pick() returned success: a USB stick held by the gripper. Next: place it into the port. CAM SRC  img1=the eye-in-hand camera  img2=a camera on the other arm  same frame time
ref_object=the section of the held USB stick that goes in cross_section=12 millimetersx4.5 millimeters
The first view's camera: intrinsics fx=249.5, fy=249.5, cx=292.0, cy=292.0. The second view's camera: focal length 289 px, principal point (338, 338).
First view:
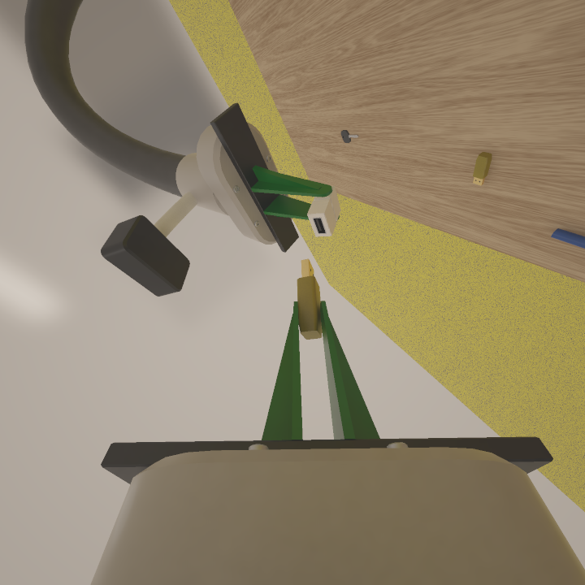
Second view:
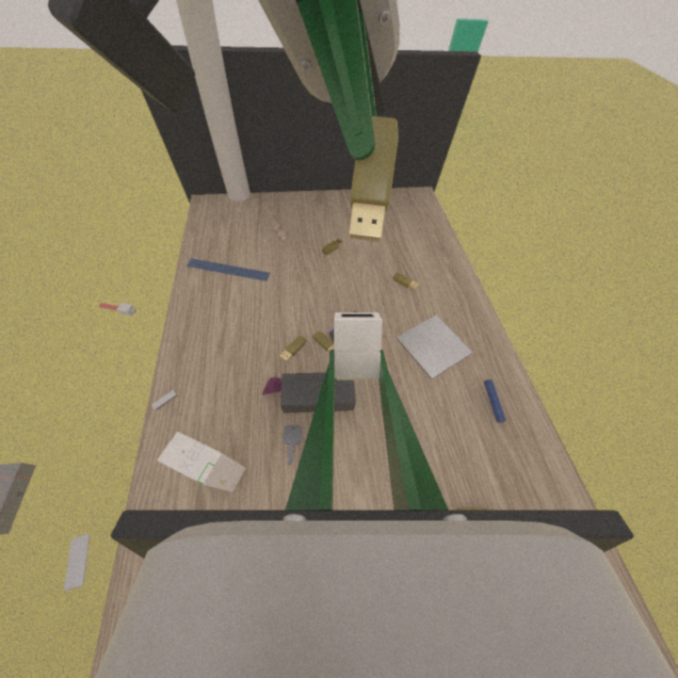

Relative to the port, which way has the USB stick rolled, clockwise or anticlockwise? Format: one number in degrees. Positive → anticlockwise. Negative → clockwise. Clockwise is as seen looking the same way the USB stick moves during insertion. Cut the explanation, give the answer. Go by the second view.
-4
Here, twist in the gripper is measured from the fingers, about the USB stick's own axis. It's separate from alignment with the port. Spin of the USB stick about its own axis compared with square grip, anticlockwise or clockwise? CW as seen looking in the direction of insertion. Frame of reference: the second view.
Anticlockwise
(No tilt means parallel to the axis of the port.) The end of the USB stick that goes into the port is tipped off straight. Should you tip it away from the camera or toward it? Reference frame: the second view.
away
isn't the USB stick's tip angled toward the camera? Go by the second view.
yes
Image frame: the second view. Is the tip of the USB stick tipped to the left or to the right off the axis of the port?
Left
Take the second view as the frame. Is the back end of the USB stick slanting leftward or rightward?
It slants rightward.
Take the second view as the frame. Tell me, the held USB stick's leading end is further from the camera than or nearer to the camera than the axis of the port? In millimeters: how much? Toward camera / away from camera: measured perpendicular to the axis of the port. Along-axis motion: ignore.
Further, 0.7 mm
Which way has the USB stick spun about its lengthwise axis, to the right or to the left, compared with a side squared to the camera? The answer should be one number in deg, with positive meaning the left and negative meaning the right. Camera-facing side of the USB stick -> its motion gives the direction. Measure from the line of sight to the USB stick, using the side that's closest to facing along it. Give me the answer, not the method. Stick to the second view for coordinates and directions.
0
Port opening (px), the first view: (319, 225)
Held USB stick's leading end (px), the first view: (307, 265)
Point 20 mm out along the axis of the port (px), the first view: (310, 249)
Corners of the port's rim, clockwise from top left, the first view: (313, 218), (320, 217), (325, 233), (318, 233)
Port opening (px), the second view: (357, 315)
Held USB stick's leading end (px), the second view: (364, 238)
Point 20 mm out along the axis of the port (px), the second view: (358, 265)
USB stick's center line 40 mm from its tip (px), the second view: (379, 131)
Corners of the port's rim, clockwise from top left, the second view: (342, 314), (371, 314), (373, 317), (342, 317)
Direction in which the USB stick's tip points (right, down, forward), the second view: [-0.13, 0.99, 0.03]
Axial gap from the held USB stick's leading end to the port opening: 29.9 mm
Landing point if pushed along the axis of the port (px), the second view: (362, 315)
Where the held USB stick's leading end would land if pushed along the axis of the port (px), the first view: (321, 228)
